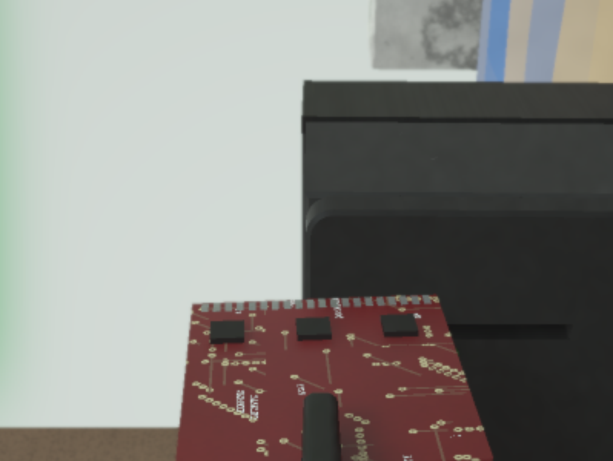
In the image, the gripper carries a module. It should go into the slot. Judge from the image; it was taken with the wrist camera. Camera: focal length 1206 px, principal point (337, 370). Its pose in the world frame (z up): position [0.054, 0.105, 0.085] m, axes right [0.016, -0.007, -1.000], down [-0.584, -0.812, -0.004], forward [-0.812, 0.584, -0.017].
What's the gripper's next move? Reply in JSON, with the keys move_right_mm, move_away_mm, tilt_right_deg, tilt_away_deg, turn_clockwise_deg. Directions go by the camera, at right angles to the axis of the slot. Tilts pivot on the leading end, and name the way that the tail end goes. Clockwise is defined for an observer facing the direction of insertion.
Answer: {"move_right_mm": 24.4, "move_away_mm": 15.4, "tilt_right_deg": -3, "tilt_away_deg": -1, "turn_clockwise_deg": 1}

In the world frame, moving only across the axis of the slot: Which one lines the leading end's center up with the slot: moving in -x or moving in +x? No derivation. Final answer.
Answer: -x

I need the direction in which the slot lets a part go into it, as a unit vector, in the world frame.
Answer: [-0.46, 0.89, 0.00]

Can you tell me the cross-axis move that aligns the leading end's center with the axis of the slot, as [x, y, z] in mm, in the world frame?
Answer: [-10.5, -5.4, -26.4]

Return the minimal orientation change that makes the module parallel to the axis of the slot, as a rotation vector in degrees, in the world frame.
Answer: [-3, -1, 0]

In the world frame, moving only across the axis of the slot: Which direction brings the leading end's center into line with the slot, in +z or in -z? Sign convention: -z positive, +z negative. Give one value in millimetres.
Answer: +26.4
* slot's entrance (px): (455, 331)
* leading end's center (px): (315, 302)
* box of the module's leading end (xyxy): [193, 294, 435, 311]
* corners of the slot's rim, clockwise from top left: (338, 323), (572, 324), (570, 339), (338, 338)
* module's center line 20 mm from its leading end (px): (321, 353)
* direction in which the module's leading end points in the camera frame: [-0.07, -0.45, 0.89]
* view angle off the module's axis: 24 degrees
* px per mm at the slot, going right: 5.3
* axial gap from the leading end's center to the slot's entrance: 13.7 mm
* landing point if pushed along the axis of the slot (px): (315, 272)
